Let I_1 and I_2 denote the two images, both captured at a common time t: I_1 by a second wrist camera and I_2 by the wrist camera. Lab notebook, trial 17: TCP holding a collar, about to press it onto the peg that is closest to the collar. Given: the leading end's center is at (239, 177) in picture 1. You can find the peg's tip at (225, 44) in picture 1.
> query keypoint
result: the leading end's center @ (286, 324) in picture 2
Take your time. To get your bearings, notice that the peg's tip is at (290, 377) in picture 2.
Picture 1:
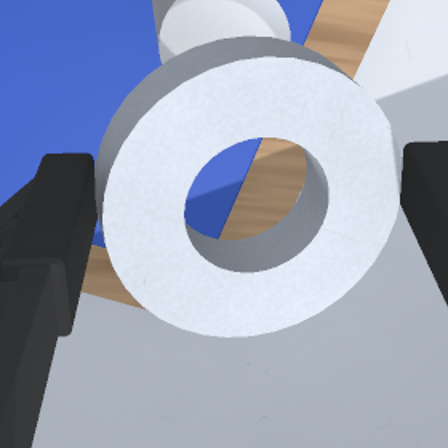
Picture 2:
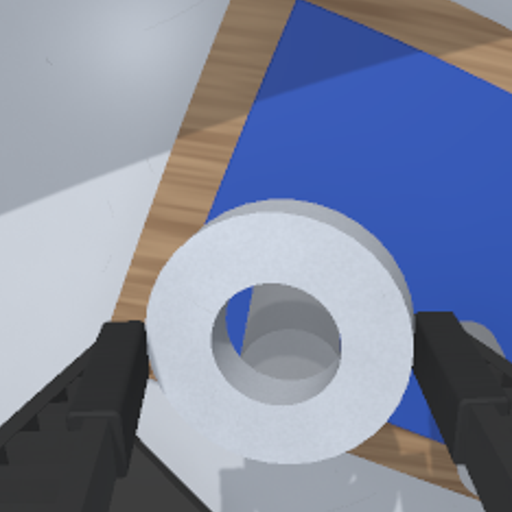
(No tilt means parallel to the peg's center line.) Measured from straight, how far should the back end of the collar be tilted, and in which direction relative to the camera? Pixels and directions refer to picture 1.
3°, toward the camera
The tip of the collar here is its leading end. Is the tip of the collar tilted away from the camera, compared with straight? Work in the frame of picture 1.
No
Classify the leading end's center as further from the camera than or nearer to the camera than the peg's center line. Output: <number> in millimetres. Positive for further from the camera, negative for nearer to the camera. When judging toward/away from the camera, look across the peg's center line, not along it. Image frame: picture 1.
17.1
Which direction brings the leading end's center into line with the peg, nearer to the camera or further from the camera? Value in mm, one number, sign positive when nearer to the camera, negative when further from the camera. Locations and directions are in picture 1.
17.1
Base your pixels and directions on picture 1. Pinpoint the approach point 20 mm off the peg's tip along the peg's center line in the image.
(239, 83)
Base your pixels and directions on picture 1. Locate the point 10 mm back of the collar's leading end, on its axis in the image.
(256, 205)
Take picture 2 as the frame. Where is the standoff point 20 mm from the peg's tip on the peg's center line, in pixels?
(287, 425)
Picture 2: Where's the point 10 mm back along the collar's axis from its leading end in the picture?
(276, 345)
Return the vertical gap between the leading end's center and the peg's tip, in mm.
14.1 mm
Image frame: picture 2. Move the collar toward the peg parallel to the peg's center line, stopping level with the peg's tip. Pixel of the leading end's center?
(287, 297)
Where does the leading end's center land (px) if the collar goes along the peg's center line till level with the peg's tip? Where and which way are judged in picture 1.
(229, 144)
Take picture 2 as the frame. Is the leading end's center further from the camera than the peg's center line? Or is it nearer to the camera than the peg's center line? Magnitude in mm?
Nearer, 17.7 mm
